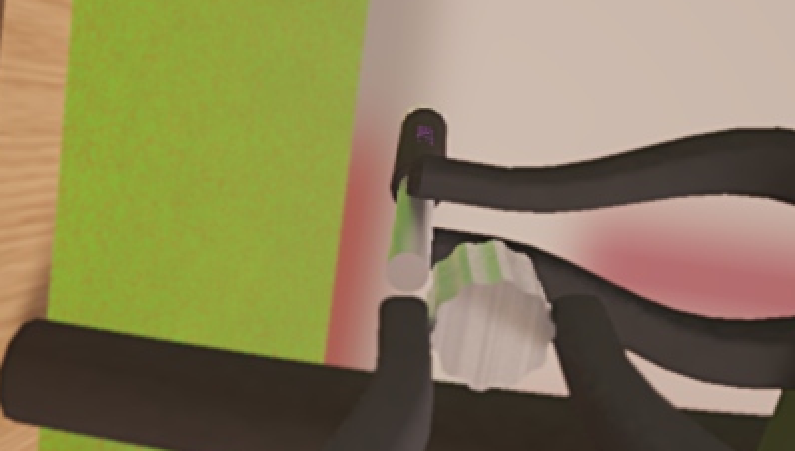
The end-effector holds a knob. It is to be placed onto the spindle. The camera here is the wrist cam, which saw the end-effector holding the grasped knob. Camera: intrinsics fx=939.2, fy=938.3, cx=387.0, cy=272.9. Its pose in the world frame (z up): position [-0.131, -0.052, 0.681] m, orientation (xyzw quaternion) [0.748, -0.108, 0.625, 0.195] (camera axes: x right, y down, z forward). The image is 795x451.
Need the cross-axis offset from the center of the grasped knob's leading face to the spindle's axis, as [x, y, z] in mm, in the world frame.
[-1.5, -3.1, -11.5]
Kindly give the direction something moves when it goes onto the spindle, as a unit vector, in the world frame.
[0.99, 0.00, -0.13]
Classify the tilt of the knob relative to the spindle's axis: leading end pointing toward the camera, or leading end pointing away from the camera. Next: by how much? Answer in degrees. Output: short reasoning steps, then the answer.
If it were straight, the knob would be seen about 26° from end-on
It's seen about 26° from end-on
Its tail end leans 26 - 26 = 0°
So: 0 deg
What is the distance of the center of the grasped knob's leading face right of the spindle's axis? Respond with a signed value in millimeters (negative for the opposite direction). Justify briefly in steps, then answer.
Leading end at [483, 293], spindle at [407, 273]
Gap along the axis ≈ 10.7 mm
Pushed straight on, it lands at [481, 263]
Its miss has a component of 74.1 px right
Scale that way ≈ 6.3 px/mm
Offset = 74.1 / 6.3 = 11.8 mm
So: 11.8
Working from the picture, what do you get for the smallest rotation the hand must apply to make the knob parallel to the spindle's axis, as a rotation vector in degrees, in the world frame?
[0, -4, 1]
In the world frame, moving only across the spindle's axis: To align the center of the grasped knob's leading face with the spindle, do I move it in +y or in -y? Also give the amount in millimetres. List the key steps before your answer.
Move right ≈ -11.8 mm, along [0.13, 0.08, 0.99]
Move away from the camera ≈ 2.2 mm, along [0.01, -1.00, 0.08]
y: -11.8 × 0.08 + 2.2 × -1.0 = -3.1 mm
So: 3.1 mm -y
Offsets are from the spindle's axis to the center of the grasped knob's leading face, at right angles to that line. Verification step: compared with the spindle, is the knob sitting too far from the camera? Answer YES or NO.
NO
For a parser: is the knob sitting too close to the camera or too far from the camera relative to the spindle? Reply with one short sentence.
It is too close to the camera.
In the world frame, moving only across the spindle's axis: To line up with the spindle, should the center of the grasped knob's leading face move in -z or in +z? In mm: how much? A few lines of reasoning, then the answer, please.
Move right ≈ -11.8 mm, along [0.13, 0.08, 0.99]
Move away from the camera ≈ 2.2 mm, along [0.01, -1.00, 0.08]
z: -11.8 × 0.99 + 2.2 × 0.08 = -11.5 mm
So: 11.5 mm -z
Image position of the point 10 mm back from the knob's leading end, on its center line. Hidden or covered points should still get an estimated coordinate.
[489, 323]
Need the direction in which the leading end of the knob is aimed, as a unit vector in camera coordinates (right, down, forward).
[0.01, -0.40, 0.91]
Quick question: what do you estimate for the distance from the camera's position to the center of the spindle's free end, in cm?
15.0 cm
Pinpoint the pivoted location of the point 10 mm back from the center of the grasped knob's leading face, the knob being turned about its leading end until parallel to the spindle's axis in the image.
[485, 325]
